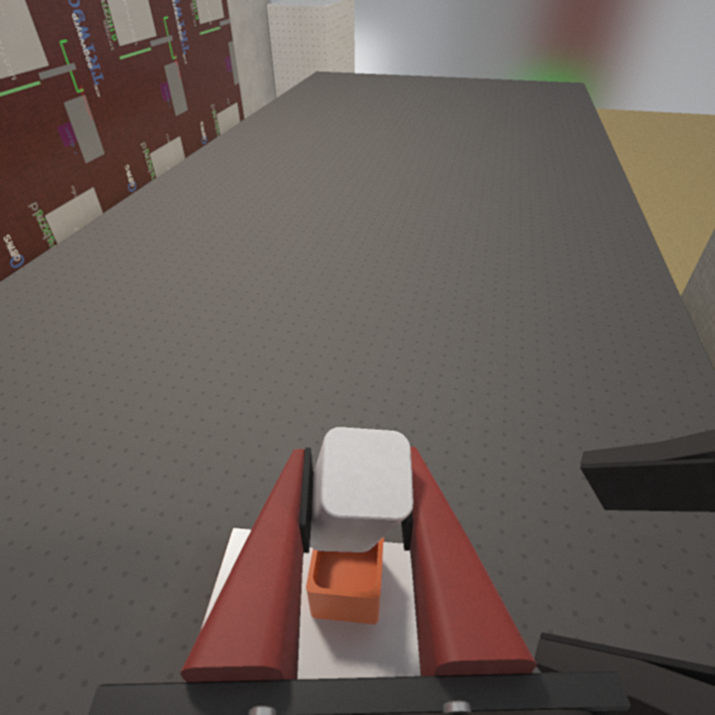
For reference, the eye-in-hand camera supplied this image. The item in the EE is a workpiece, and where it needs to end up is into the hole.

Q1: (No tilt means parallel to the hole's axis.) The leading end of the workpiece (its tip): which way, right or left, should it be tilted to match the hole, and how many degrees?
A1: Right, 9°
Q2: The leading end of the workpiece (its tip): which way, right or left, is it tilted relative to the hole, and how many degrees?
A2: Left, 9°
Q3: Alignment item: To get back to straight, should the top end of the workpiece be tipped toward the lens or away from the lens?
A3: The top end should be tipped 19° away from the lens.
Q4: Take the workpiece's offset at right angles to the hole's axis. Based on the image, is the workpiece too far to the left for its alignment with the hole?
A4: Yes
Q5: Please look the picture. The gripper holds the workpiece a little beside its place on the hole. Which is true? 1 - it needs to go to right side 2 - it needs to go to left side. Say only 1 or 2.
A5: 1
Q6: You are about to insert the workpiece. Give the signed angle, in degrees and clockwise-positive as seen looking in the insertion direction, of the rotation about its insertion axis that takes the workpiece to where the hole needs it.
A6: +7°
